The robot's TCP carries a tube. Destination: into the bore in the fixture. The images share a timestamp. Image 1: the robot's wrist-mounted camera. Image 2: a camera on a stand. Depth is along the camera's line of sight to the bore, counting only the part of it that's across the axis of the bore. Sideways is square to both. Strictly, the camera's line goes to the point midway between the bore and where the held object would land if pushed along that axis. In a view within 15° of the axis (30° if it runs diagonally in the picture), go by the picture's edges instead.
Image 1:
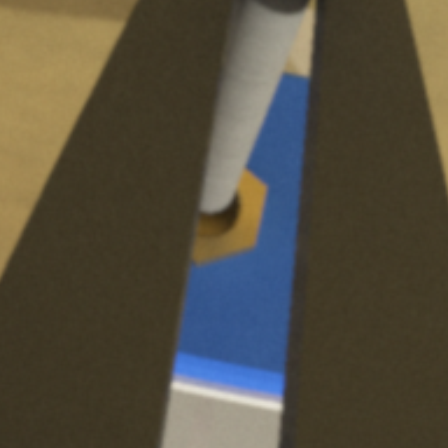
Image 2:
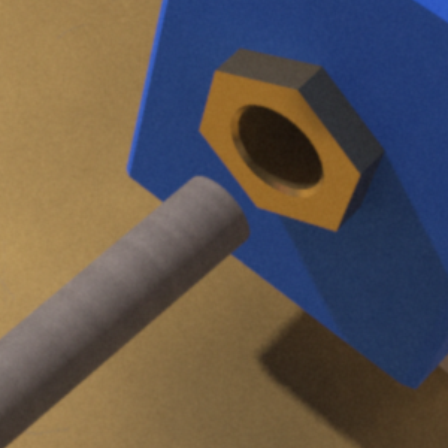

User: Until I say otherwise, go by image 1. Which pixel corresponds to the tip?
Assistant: (208, 187)
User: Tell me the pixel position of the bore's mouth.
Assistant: (209, 204)
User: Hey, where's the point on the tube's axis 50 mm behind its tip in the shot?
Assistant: (247, 70)
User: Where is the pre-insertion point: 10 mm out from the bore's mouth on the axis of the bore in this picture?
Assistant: (210, 190)
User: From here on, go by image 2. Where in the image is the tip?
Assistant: (219, 209)
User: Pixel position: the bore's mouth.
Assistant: (276, 151)
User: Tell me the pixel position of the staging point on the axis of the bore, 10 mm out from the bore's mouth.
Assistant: (224, 200)
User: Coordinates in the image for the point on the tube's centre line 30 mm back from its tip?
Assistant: (35, 365)
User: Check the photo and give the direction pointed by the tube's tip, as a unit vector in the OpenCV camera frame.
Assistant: [0.75, -0.60, 0.27]
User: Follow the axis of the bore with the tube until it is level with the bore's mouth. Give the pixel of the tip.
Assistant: (278, 152)
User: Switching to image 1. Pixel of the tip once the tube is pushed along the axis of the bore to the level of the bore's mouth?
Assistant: (207, 204)
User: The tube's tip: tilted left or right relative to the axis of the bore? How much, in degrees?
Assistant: left, 5.2°
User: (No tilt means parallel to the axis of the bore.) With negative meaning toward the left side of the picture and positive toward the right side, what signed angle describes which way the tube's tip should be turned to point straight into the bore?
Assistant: +5.2°
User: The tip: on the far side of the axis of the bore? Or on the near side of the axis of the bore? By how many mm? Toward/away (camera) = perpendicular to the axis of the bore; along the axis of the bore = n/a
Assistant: 0.0 mm
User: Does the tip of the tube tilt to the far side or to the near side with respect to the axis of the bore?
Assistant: near side
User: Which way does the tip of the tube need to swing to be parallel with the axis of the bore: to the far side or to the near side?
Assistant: far side
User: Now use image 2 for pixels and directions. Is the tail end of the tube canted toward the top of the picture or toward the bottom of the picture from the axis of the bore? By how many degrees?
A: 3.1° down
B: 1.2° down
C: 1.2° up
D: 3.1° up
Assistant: D
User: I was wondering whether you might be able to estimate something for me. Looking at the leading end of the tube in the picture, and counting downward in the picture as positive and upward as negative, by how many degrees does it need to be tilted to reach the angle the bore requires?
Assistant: -3.1°
